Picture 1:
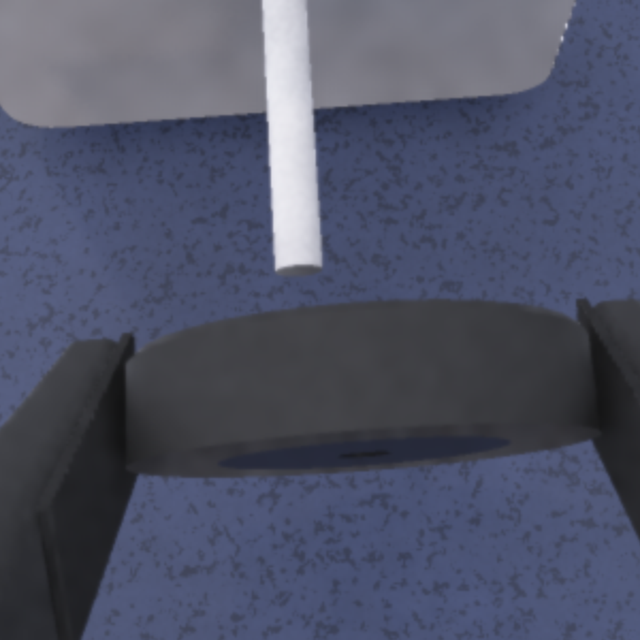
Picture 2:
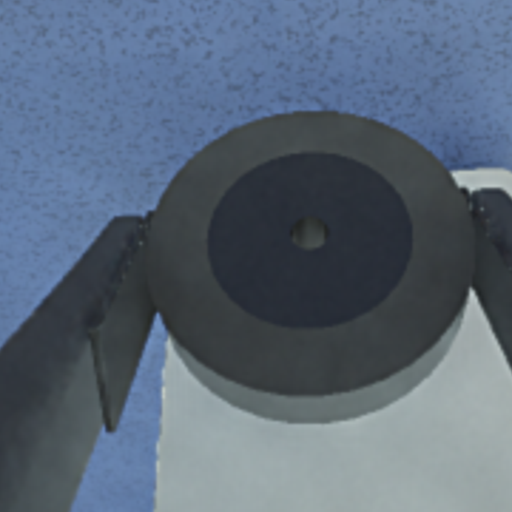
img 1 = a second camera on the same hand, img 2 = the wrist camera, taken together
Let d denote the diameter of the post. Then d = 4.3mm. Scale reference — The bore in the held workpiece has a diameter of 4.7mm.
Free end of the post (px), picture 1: (299, 270)
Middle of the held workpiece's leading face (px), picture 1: (357, 349)
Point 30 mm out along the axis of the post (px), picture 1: (318, 627)
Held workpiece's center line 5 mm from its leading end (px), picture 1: (361, 405)
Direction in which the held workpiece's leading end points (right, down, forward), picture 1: [-0.07, -0.95, 0.32]
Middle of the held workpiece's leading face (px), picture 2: (312, 270)
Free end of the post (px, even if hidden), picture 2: (350, 308)
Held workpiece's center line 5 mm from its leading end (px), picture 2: (311, 250)
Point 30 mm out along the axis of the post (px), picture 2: (347, 180)
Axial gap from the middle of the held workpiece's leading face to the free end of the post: 7.1 mm
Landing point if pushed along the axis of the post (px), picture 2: (315, 295)
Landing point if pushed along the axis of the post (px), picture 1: (351, 273)

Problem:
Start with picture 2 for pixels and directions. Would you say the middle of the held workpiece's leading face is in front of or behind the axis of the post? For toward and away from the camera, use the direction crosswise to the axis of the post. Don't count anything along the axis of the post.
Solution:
Behind

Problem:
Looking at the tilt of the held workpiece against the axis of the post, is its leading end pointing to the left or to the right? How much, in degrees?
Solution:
0°

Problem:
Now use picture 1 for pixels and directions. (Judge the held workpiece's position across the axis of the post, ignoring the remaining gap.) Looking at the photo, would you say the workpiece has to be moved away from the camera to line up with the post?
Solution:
No

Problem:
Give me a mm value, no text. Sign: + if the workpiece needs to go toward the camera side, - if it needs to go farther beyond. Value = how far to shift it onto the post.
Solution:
2.2
